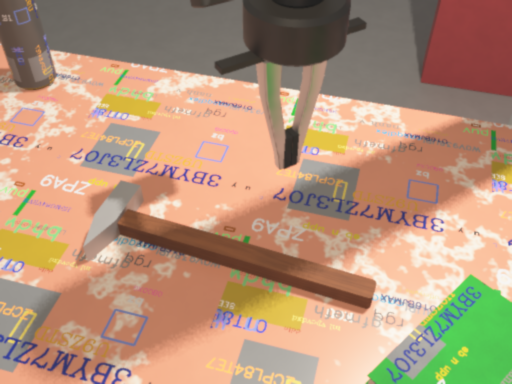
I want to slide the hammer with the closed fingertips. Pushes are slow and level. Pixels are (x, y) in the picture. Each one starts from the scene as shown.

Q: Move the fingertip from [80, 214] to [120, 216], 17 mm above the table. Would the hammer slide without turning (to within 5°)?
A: Yes

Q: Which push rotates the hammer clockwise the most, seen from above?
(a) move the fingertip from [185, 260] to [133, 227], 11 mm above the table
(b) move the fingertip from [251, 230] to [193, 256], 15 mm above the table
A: (b)
